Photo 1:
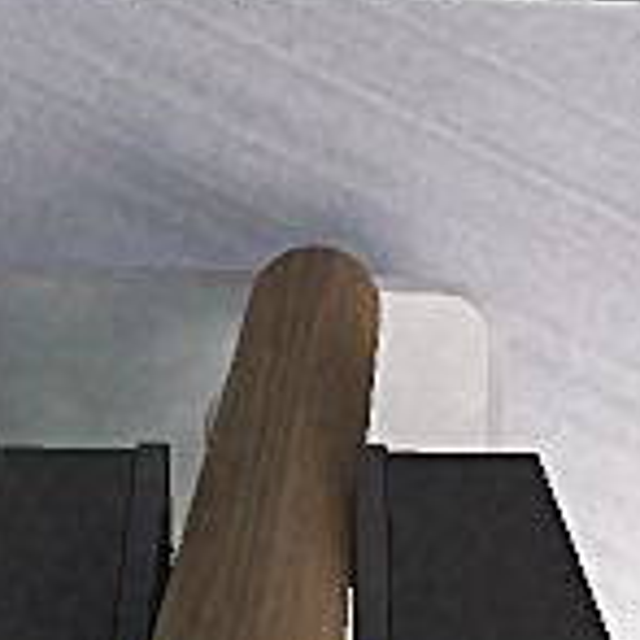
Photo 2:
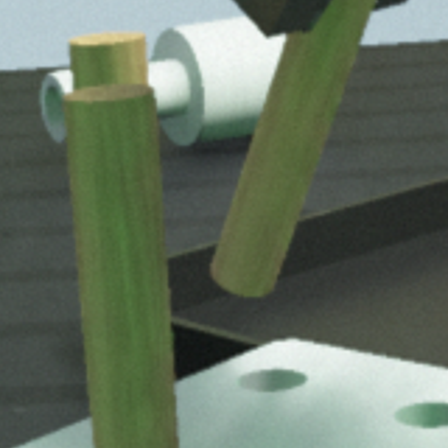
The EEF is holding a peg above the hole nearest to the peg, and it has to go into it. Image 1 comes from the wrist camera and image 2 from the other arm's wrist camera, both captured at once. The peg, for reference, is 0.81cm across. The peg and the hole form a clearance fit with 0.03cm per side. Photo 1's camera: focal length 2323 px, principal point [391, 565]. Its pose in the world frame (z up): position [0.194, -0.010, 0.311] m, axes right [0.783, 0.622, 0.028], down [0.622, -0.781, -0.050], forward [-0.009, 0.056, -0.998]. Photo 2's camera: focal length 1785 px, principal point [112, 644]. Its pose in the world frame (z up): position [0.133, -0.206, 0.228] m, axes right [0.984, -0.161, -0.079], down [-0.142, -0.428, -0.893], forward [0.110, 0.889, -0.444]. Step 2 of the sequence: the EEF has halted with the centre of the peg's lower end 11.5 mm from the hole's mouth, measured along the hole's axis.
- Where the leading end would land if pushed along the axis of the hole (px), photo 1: [316, 337]

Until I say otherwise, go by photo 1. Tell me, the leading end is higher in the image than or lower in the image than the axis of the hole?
Higher

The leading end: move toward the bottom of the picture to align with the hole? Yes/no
Yes
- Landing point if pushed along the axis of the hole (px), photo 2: [246, 365]
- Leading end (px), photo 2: [242, 276]

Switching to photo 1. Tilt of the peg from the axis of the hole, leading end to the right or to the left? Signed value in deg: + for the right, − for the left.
3
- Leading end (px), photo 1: [315, 310]
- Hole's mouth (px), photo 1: [270, 432]
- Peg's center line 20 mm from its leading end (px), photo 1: [293, 423]

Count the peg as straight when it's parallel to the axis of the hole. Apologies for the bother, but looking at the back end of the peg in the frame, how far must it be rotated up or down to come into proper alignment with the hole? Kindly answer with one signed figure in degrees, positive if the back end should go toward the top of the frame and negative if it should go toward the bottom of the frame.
+27°

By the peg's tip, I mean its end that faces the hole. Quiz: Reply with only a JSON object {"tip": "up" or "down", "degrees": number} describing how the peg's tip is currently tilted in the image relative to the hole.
{"tip": "up", "degrees": 27}
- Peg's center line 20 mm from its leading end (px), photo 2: [290, 136]
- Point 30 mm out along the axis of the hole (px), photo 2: [261, 131]
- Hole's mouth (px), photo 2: [271, 380]

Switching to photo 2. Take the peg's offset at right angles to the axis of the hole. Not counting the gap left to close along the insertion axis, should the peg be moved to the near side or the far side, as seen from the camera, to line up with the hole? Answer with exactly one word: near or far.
near

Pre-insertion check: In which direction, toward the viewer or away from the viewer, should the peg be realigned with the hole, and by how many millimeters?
Toward the viewer, 6.3 mm
